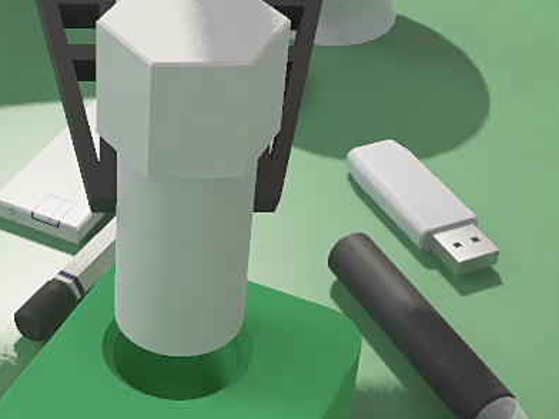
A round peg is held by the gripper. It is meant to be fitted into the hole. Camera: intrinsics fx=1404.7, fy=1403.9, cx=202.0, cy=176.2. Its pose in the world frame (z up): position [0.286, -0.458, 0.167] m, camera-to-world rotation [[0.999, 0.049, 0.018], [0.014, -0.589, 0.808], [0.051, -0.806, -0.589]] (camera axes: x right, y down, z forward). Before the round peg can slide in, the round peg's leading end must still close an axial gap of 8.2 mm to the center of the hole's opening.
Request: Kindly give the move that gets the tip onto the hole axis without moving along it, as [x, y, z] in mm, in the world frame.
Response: [0.1, -0.8, 0.0]

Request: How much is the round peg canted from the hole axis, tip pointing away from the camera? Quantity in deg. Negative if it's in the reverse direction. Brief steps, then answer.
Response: If it were straight, the round peg would be seen about 48° from end-on
It's seen about 48° from end-on
Its upper end leans 48 - 48 = 0°
Final answer: 0

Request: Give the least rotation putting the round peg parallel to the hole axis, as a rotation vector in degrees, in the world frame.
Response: [0, 0, 0]

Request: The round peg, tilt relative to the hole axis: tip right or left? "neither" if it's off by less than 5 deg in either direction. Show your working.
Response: Tip at [179, 311]
50 mm back along its center line: [190, 92]
If it were straight, that would be at [191, 92]
The difference has a component of 0.4 px left
At about 5.86 px/mm, that's 0.4 / 5.86 = 0.1 mm
Its upper end leans asin(0.1 / 50) = 0° that way
Final answer: neither
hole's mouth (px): [177, 346]
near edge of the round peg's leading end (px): [176, 356]
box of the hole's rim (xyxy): [112, 303, 242, 392]
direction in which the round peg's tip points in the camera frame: [-0.05, 0.81, 0.59]
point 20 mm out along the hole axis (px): [182, 267]
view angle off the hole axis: 47 deg
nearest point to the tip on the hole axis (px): [179, 314]
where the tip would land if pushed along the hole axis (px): [177, 343]
